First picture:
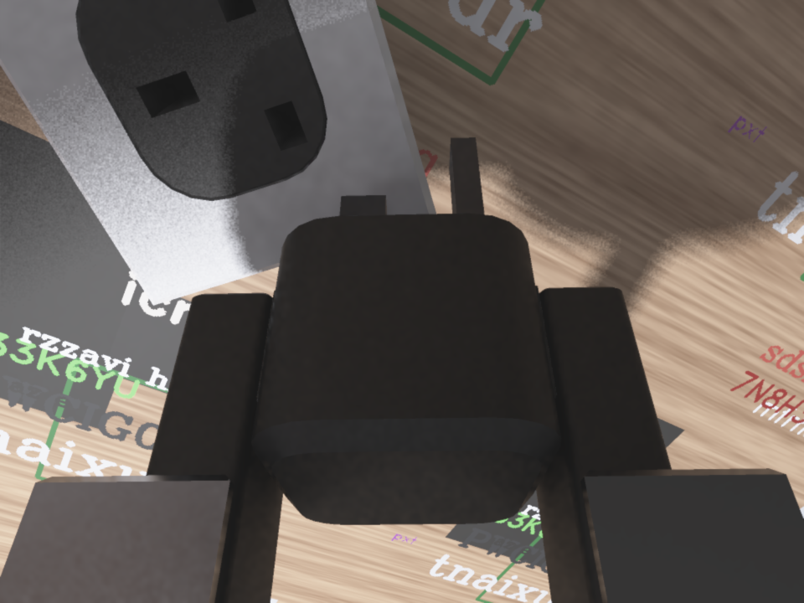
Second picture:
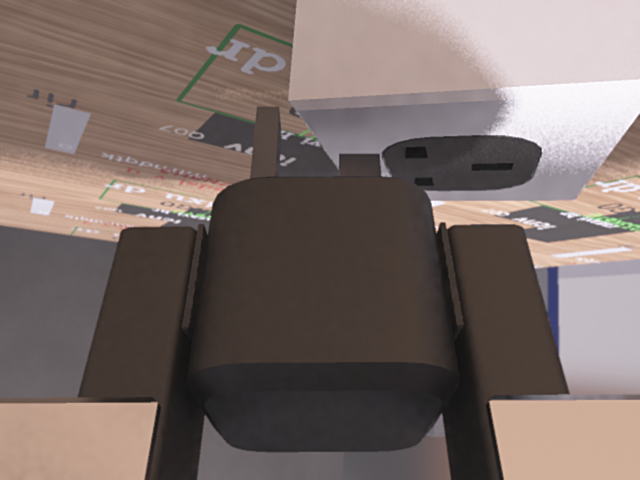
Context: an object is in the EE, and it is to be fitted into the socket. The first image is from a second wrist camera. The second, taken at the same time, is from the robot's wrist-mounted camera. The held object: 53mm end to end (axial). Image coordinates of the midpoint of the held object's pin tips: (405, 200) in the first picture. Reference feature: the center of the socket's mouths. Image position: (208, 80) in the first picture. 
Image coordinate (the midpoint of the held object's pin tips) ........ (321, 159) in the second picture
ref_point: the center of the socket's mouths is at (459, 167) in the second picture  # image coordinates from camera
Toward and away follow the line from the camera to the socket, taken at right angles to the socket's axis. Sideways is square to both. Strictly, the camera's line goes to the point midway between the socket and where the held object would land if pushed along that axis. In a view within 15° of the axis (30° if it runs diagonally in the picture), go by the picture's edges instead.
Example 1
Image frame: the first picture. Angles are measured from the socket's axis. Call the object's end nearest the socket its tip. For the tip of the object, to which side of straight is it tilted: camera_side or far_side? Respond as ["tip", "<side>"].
["tip", "camera_side"]
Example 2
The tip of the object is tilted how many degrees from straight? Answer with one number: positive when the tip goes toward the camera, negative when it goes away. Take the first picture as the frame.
+24°
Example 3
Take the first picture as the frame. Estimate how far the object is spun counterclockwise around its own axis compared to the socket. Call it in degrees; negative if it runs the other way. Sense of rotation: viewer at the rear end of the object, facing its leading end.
-14
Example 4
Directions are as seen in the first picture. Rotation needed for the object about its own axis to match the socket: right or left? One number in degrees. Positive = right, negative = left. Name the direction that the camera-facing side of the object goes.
-14
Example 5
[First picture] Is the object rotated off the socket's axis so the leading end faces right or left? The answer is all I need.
Left
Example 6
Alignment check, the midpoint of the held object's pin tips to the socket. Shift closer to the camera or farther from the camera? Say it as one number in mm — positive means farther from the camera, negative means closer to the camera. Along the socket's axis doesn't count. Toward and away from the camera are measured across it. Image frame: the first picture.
-6.9
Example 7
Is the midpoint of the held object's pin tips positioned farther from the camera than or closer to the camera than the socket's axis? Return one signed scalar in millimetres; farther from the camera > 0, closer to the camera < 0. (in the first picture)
6.9
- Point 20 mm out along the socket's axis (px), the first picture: (175, 105)
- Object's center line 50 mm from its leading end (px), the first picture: (407, 474)
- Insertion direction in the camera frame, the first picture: [-0.07, -0.52, 0.85]
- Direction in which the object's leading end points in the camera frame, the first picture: [0.00, -0.82, 0.57]
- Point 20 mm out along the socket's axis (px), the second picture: (457, 249)
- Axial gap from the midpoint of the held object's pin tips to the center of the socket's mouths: 7.2 mm
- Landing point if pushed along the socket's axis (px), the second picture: (323, 125)
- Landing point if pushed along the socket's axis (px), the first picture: (403, 187)
